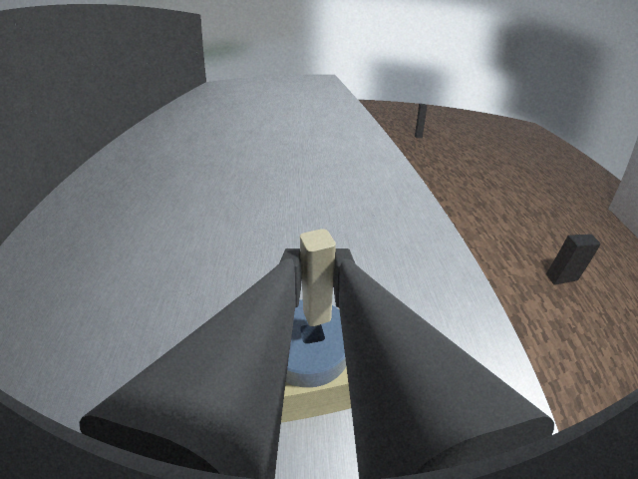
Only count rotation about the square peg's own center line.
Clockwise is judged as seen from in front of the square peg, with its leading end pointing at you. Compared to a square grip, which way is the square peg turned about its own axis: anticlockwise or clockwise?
Clockwise
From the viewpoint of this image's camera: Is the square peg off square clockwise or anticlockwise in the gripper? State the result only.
Anticlockwise
